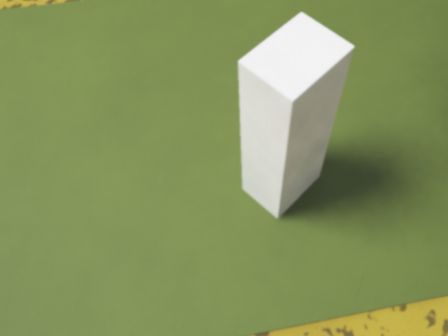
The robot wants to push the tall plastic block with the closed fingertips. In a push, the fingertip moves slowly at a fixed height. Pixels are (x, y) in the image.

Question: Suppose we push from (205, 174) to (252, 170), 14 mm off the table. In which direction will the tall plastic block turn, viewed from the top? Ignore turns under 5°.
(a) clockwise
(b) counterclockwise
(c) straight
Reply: c
